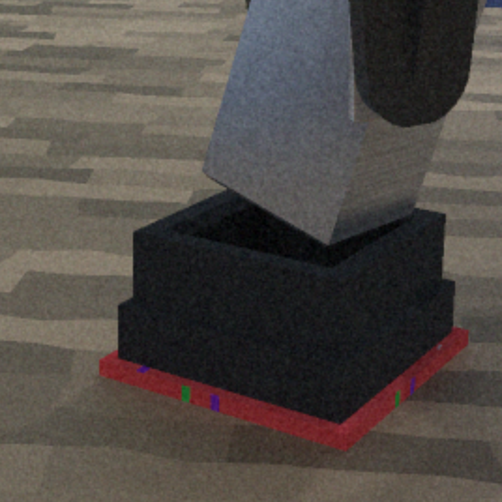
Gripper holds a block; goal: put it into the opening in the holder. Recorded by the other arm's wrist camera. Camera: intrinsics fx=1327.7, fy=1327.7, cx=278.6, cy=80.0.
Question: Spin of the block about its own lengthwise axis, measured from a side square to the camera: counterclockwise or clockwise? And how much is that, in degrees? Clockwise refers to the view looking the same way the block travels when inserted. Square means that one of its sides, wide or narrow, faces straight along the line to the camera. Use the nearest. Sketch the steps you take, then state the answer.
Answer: Across its tip, its midline runs from [251, 165] to [366, 231]
Square to the camera, that would run from [237, 174] to [377, 220]
So it's rolled about 28° clockwise
So: clockwise, 28 deg

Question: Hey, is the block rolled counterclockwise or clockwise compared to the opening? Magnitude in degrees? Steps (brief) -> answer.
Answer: Across its tip, its midline runs from [251, 165] to [366, 231]
Matched to the opening, that would run from [247, 166] to [369, 229]
So it's rolled about 5° clockwise
So: clockwise, 5 deg

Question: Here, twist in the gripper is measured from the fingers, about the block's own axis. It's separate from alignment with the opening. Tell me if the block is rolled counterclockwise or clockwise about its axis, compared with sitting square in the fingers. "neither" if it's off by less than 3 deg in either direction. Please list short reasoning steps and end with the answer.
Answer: Across its tip, its midline runs from [251, 165] to [366, 231]
Square in the fingers, that would run from [280, 164] to [336, 233]
So it's rolled about 31° counterclockwise
So: counterclockwise

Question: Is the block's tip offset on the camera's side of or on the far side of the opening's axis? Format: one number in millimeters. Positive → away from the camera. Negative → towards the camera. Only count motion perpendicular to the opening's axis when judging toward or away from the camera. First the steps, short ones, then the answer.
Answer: Tip at [307, 197], opening at [294, 222]
Gap along the axis ≈ 4.6 mm
Pushed straight in, it lands at [306, 220]
Its miss has a component of 1.8 px away from the camera
Scale that way ≈ 1.72 px/mm
Offset = 1.8 / 1.72 = 1.0 mm
So: +1.0

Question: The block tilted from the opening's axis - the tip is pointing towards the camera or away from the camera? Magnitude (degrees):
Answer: away, 6 deg

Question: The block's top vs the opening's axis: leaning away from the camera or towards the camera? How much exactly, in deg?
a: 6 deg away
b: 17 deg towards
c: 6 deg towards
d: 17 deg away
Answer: c

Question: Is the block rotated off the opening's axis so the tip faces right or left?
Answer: left

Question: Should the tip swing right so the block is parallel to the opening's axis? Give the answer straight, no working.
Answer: yes
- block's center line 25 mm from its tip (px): [346, 75]
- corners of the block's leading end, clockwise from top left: [206, 176], [291, 154], [404, 216], [325, 246]
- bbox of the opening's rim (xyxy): [180, 188, 403, 262]
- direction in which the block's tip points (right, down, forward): [-0.28, 0.91, 0.31]
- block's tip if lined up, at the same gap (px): [295, 198]
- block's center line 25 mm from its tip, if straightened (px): [311, 66]
